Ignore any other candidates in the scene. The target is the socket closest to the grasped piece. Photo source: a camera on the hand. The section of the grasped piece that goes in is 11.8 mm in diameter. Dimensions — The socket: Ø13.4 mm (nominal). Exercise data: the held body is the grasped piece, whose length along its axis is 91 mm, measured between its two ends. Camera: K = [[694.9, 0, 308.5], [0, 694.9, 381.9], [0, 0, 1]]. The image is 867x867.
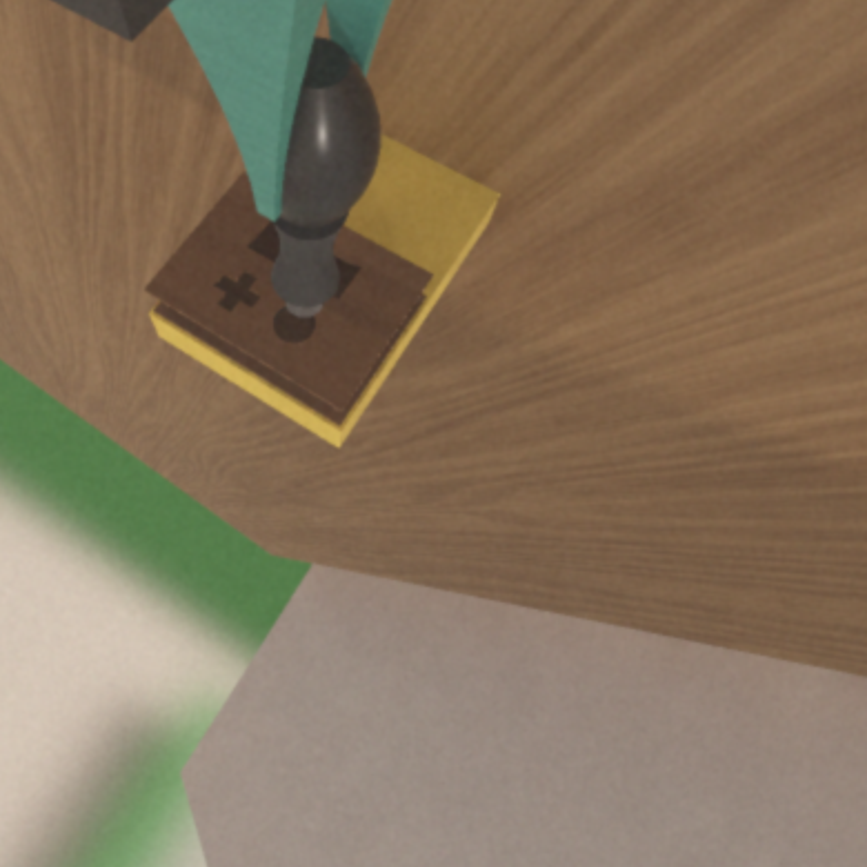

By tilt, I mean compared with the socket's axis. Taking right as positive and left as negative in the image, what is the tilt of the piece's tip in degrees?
-1.7°
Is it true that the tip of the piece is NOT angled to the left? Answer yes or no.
no
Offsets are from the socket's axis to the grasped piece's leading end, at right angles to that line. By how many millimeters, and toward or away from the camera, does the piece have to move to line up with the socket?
2.8 mm toward the camera.
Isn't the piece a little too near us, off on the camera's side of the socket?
No
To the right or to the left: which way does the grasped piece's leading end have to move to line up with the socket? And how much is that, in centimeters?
left, 0.32 cm
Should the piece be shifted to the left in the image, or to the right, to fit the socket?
It should be shifted to the left.
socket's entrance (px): (294, 323)
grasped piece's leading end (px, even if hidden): (304, 300)
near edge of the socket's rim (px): (294, 343)
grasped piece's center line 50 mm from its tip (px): (309, 201)
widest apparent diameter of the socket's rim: 43 px
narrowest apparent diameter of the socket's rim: 38 px
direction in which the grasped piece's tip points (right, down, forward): [-0.03, 0.36, 0.93]
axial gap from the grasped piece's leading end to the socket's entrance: 0.98 cm
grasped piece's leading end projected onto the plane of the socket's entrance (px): (304, 315)
